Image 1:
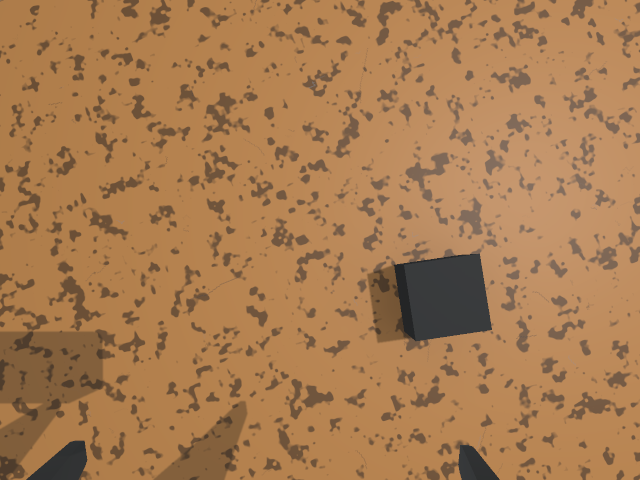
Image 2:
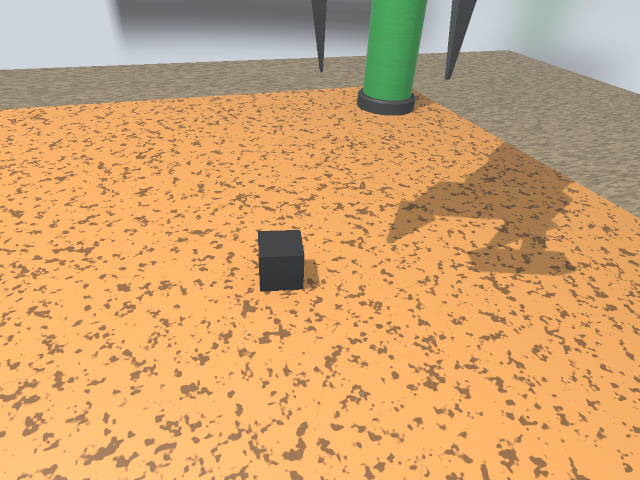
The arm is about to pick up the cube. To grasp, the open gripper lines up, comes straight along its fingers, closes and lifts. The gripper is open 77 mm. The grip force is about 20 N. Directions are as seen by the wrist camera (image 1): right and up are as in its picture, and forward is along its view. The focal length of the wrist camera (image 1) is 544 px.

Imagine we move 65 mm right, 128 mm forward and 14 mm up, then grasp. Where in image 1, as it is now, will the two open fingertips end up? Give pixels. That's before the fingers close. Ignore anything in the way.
(356, 306) and (531, 308)

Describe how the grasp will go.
It's held firmly, and lifts cleanly.
